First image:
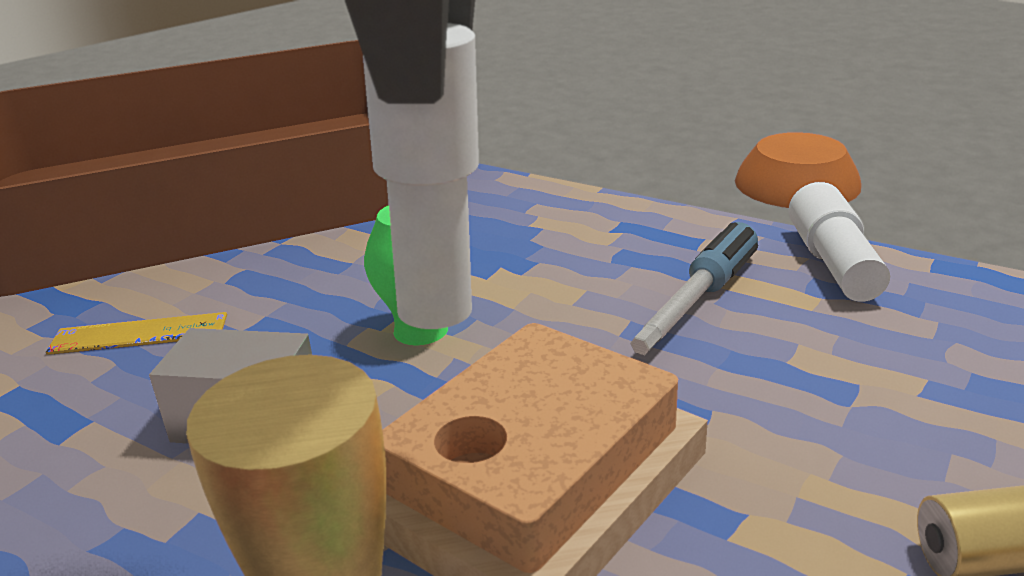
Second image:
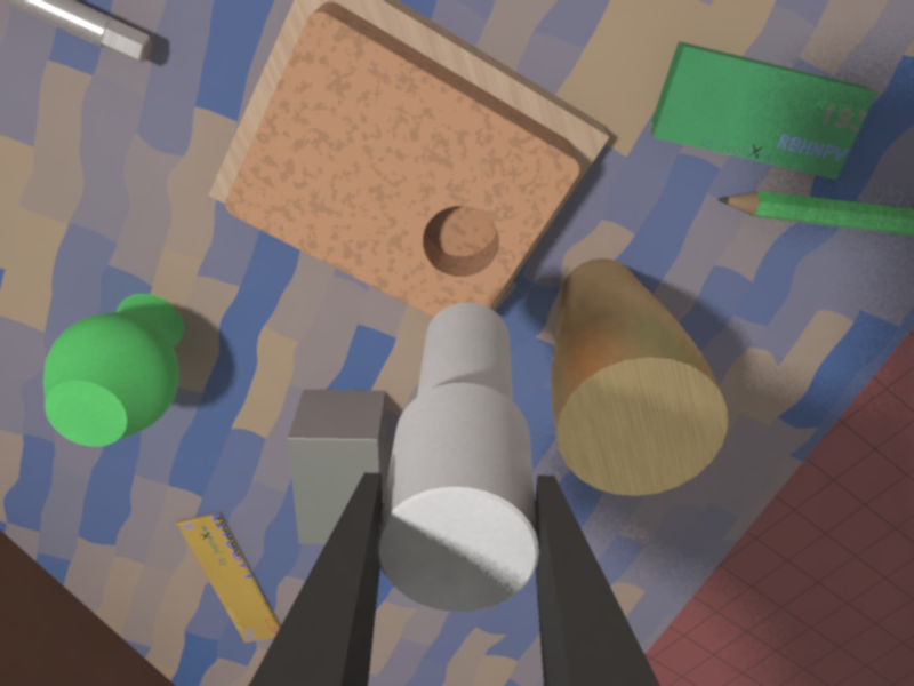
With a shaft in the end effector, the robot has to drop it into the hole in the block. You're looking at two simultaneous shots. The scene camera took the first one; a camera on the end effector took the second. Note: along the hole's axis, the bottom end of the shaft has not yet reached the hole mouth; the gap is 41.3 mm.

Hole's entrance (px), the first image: (470, 438)
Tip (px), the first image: (434, 309)
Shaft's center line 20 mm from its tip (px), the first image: (430, 235)
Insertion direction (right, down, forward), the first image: [0.05, 0.87, 0.50]
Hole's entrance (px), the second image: (460, 242)
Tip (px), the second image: (467, 340)
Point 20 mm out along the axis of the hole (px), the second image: (460, 275)
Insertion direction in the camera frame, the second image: [0.01, -0.50, 0.87]
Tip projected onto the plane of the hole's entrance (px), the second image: (467, 261)
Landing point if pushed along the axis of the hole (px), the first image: (449, 442)

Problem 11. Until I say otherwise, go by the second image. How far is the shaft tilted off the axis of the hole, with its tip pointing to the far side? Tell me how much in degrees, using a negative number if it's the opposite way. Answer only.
2

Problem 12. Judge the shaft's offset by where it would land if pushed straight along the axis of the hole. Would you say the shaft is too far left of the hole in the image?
No

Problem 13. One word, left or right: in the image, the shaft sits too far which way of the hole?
right

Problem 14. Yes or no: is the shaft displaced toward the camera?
No

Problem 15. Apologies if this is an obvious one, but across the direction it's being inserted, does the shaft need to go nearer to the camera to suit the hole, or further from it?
nearer

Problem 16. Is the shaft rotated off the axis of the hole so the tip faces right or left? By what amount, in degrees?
1° right
